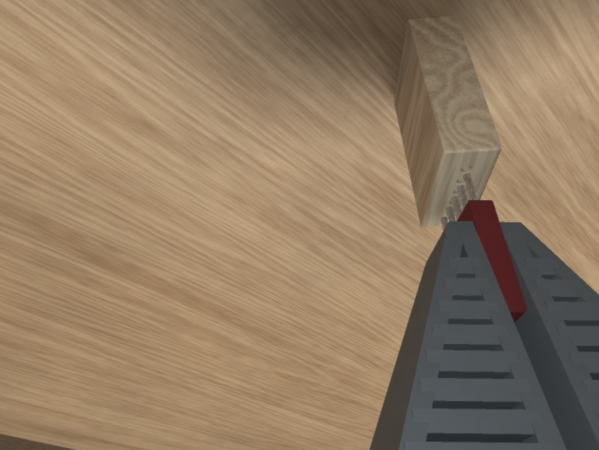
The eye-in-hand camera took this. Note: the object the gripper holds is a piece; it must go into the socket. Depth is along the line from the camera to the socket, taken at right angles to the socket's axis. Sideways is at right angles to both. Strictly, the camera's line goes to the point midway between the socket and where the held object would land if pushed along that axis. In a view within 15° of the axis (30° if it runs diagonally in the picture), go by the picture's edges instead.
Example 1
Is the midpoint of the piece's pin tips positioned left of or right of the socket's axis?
left
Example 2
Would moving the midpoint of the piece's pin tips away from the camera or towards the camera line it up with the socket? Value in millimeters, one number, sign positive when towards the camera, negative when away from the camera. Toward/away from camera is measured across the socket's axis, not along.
-3.3
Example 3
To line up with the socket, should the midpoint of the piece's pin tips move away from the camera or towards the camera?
away
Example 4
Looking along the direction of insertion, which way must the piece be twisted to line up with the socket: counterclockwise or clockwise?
counterclockwise
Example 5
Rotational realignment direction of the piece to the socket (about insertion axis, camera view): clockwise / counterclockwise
counterclockwise
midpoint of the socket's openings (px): (458, 191)
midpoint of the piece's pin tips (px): (454, 198)
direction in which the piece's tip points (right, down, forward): [0.00, -0.84, 0.54]
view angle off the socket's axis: 53°
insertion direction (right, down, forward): [0.01, -0.84, 0.55]
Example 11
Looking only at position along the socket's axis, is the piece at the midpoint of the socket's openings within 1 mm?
no
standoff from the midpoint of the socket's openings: 3.9 mm
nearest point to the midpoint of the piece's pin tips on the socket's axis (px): (462, 205)
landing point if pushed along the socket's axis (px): (450, 184)
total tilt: 0°
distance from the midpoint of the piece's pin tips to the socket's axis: 3.5 mm
